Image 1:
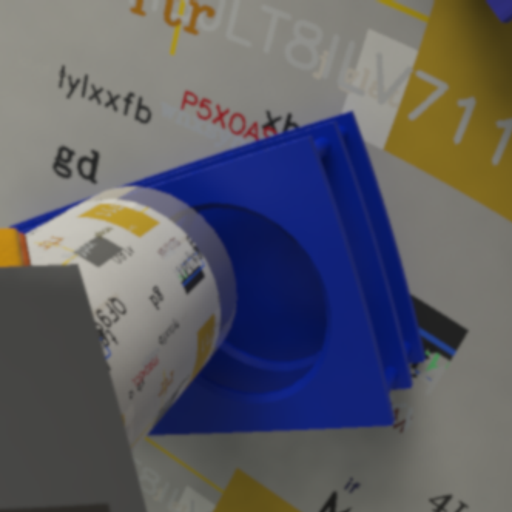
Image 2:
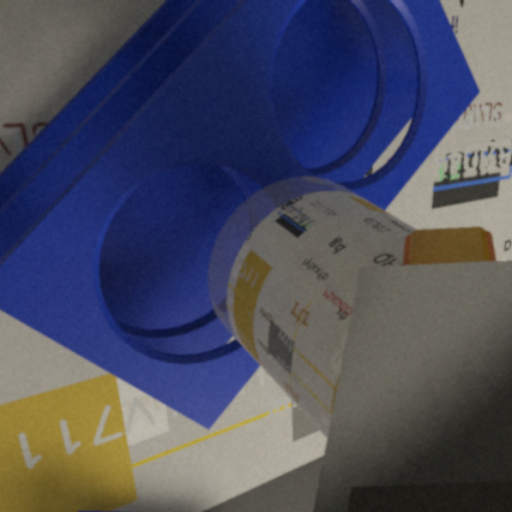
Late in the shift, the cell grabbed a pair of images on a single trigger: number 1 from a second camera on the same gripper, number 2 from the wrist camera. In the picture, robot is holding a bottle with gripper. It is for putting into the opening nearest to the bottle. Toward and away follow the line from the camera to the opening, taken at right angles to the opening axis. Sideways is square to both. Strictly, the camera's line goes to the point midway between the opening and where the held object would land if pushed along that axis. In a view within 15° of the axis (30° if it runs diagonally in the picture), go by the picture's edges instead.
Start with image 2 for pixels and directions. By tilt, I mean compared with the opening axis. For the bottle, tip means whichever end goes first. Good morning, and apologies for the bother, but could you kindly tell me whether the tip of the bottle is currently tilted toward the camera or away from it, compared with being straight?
Away
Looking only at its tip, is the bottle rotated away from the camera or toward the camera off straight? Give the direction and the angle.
Away from the camera, 2°
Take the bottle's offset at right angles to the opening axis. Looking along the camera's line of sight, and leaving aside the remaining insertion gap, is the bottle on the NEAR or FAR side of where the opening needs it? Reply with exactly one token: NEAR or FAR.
FAR
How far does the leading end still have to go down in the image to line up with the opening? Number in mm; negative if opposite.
+14
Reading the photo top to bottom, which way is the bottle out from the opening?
Toward the top
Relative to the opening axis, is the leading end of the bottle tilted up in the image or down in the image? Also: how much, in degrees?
up, 7°
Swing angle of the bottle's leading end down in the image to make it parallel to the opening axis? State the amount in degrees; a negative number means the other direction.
+7
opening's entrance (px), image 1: (230, 307)
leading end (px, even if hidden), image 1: (146, 279)
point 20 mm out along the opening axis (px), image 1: (198, 336)
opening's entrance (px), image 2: (205, 266)
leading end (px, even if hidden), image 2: (295, 265)
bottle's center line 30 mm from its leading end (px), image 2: (345, 306)
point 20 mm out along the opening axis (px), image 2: (240, 288)
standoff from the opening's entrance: 11 mm
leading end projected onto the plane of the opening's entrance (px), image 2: (275, 255)
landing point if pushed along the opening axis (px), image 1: (165, 266)
